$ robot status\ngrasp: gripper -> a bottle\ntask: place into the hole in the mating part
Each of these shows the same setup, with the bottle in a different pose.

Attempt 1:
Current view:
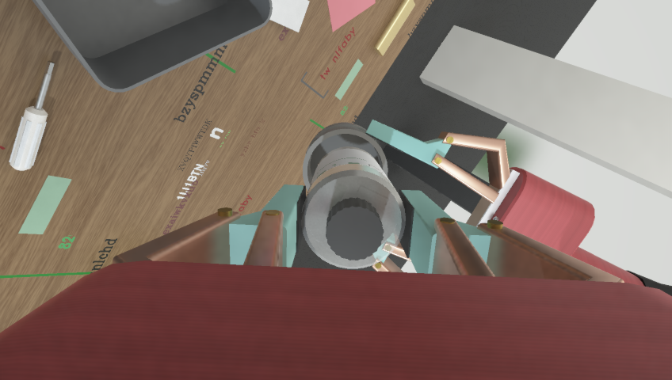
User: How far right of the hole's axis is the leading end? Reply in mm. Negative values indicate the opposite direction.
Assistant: 1.7

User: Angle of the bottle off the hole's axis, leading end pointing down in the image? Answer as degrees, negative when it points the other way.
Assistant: 0

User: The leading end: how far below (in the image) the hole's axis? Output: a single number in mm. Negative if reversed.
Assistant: 2.9

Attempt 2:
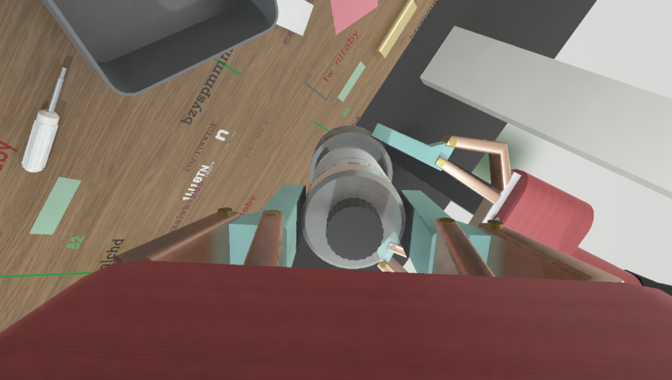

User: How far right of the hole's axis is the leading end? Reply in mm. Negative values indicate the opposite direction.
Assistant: -2.7

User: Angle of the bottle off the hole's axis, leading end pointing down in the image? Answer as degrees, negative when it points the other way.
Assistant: 0

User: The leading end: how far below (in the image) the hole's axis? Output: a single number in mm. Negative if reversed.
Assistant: 0.2

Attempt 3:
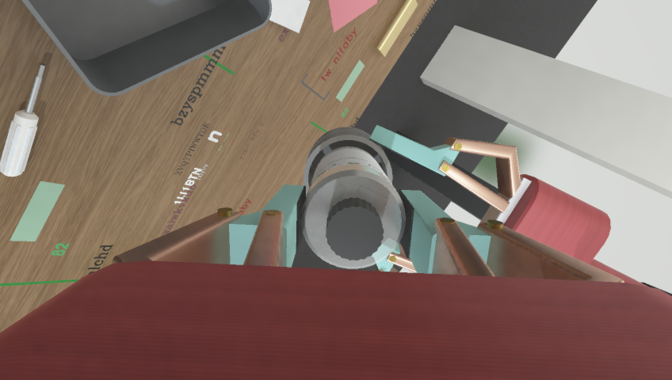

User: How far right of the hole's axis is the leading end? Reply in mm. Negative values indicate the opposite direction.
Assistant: 0.0

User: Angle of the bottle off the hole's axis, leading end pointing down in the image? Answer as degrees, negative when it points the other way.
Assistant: 0

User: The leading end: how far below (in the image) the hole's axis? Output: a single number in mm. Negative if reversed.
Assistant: 0.0

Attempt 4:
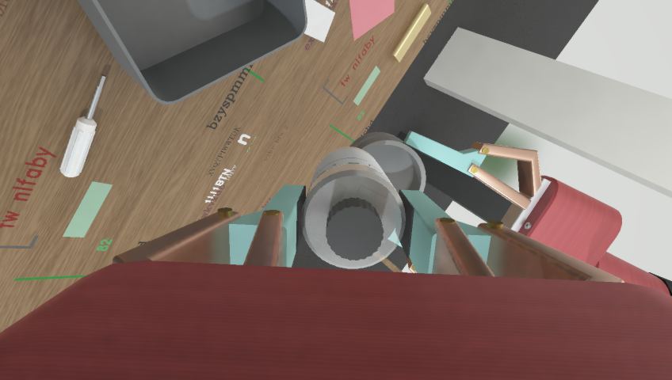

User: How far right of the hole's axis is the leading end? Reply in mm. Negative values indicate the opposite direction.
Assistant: -28.0

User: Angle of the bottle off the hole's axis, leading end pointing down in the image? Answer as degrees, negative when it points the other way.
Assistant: 0

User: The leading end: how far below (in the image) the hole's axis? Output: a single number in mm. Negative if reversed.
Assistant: -5.9

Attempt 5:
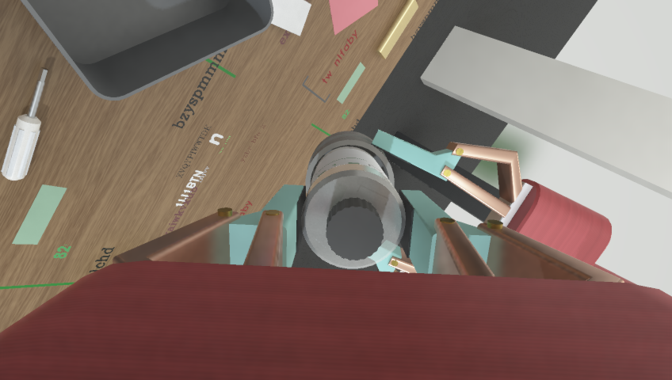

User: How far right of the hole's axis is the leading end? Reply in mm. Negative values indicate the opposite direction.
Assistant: -1.5

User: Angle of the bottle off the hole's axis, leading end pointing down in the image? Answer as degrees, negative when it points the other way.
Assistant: 0

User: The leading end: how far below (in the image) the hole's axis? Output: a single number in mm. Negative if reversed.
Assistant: -3.2

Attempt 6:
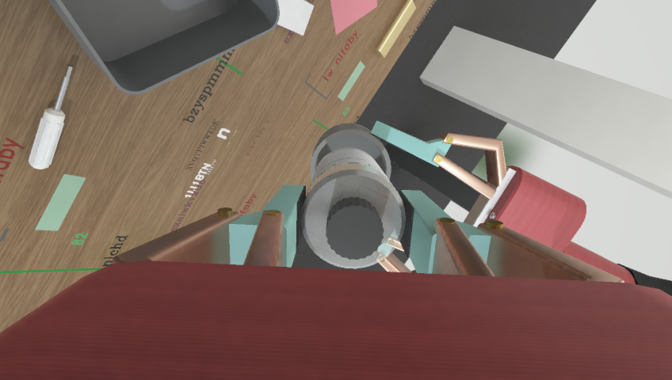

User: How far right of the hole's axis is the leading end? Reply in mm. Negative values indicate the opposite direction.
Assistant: -2.7

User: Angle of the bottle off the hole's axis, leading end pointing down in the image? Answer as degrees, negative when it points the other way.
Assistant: 1

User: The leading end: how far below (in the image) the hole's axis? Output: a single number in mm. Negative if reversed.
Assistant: 2.3

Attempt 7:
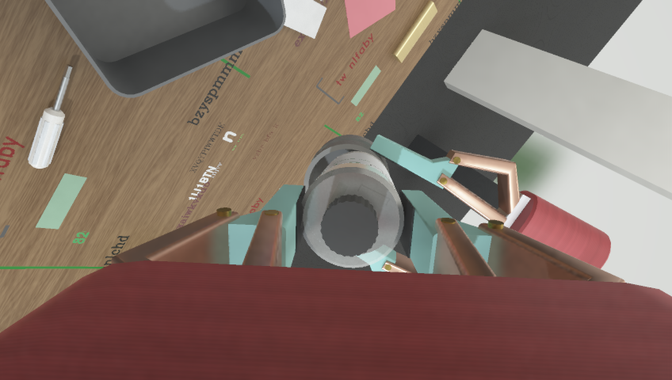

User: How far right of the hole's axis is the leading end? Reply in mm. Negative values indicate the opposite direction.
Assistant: 6.3

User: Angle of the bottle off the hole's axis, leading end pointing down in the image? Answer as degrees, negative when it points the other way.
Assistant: 3

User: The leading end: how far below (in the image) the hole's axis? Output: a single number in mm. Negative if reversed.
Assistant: -3.1

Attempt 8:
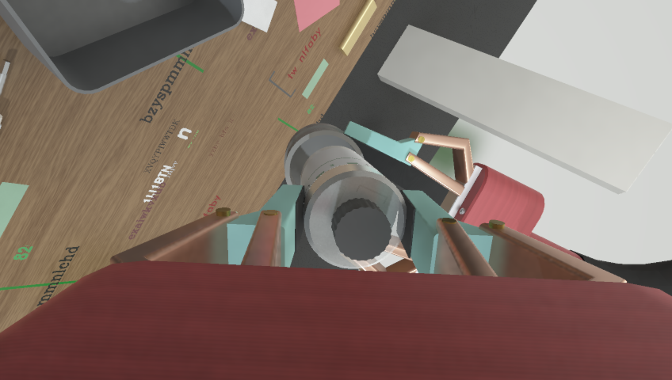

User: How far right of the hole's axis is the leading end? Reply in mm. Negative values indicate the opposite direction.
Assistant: 3.6

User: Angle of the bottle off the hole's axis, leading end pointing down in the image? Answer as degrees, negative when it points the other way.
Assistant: 0

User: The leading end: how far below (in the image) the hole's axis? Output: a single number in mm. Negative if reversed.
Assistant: 0.2
